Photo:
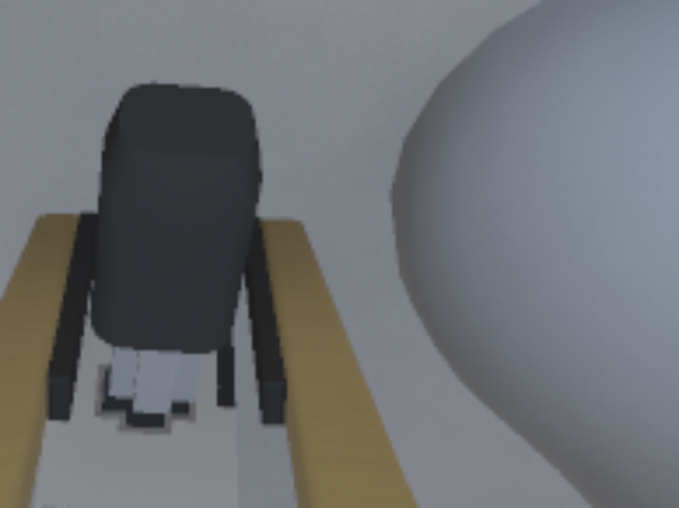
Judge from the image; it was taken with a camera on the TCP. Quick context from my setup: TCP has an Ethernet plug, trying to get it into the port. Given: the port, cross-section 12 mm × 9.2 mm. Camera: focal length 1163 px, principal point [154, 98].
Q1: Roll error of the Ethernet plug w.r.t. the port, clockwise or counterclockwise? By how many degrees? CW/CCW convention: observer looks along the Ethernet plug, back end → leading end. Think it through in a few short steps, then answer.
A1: Across its leading end, its midline runs from [110, 377] to [193, 383]
Matched to the port, that would run from [110, 377] to [193, 383]
So it's rolled about 0°
=> 0 deg
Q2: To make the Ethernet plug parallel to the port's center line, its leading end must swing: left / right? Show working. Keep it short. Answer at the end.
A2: Leading end at [152, 380]
30 mm back along its center line: [172, 228]
If it were straight, that would be at [159, 228]
The difference has a component of 12.9 px right
At about 8.24 px/mm, that's 12.9 / 8.24 = 1.6 mm
Its back end leans asin(1.6 / 30) = 3° that way, so its leading end points left
=> Right
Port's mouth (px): [146, 392]
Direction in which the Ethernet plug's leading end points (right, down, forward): [-0.08, 0.77, 0.64]
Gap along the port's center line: 1.8 mm
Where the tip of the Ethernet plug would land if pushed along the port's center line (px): [151, 388]
